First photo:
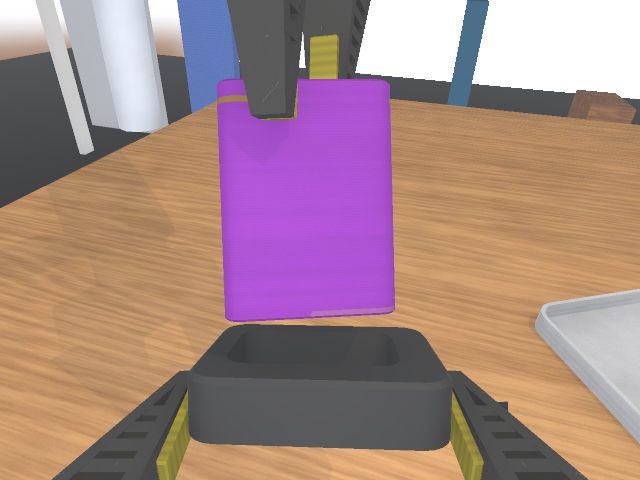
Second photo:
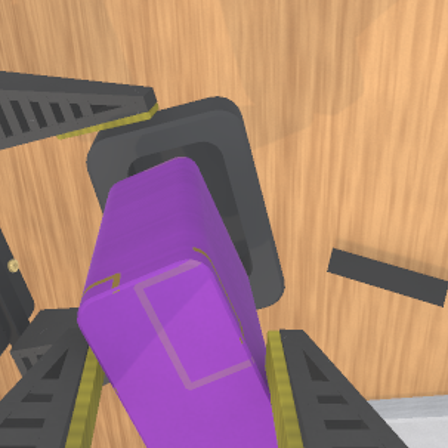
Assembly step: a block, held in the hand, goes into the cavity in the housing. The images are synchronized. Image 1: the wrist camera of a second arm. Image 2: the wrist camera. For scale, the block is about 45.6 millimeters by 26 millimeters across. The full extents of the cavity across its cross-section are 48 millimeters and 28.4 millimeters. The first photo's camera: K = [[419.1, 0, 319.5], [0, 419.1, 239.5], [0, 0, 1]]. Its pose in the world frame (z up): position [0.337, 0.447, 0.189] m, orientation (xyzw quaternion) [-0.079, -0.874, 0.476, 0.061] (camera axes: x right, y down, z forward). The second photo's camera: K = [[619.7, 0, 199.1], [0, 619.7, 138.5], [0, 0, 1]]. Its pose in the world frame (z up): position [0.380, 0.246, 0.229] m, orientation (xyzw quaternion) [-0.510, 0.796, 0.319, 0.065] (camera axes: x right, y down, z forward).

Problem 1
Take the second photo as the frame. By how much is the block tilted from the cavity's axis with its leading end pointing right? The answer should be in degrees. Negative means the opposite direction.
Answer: -2
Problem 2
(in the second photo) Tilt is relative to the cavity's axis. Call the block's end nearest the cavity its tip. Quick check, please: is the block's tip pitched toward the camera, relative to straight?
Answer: No
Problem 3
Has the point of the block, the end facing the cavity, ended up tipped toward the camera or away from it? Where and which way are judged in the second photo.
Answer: Away from it
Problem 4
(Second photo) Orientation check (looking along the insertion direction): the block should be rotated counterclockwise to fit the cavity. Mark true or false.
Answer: False
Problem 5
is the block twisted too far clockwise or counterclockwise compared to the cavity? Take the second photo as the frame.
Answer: counterclockwise
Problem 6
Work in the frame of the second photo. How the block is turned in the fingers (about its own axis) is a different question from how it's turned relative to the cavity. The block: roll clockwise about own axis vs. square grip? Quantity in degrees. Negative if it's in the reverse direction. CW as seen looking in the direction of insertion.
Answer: -24
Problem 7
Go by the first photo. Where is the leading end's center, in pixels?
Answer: (309, 308)
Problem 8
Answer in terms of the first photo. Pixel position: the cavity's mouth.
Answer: (314, 346)
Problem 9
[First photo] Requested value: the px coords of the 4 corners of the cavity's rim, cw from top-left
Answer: (244, 329), (389, 333), (403, 366), (221, 362)
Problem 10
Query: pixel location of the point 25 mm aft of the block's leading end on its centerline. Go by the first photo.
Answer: (306, 222)
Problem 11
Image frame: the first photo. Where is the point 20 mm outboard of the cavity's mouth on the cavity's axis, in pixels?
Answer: (315, 279)
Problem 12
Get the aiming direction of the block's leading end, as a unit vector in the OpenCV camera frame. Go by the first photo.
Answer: [0.03, 1.00, 0.03]
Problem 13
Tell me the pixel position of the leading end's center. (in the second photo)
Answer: (180, 239)
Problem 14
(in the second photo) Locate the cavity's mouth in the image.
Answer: (191, 222)
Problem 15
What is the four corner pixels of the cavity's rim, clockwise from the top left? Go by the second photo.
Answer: (122, 161), (217, 137), (256, 279), (168, 300)
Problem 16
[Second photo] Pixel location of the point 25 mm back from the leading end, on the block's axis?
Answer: (182, 284)
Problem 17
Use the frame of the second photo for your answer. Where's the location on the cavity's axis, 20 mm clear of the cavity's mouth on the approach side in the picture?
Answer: (191, 256)
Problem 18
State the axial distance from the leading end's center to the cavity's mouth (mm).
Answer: 11.9
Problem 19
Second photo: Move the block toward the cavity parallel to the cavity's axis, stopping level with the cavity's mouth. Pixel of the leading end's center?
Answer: (181, 220)
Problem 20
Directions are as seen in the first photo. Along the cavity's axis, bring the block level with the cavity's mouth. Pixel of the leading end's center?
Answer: (308, 349)
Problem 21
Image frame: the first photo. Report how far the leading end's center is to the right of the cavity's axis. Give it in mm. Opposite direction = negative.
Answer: -1.6
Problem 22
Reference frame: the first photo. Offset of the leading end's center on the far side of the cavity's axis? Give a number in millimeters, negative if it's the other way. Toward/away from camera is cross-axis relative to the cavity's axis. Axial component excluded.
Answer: -2.8
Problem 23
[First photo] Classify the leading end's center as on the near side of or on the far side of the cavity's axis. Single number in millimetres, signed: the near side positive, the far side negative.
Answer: 2.8
